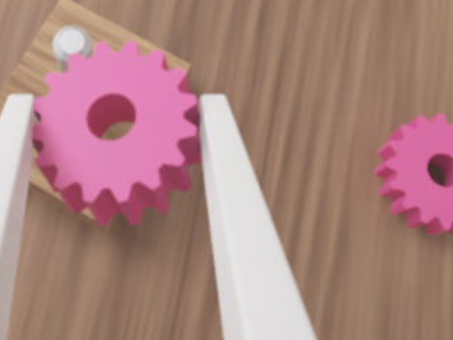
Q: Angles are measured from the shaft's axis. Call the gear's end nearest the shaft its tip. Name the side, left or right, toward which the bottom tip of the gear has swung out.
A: right
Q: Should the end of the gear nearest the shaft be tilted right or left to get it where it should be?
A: left
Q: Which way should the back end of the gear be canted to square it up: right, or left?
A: It should be canted right.
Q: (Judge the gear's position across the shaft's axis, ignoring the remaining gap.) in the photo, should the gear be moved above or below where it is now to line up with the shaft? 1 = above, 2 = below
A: 1
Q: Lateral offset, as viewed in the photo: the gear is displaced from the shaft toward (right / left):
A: Right
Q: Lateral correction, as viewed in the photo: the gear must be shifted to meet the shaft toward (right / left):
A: Left
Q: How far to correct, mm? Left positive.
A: 11.7 mm
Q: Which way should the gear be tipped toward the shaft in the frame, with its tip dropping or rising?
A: rising
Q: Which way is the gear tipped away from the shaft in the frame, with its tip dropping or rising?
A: dropping
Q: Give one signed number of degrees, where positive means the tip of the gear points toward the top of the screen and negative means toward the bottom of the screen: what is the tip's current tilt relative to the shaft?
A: -11
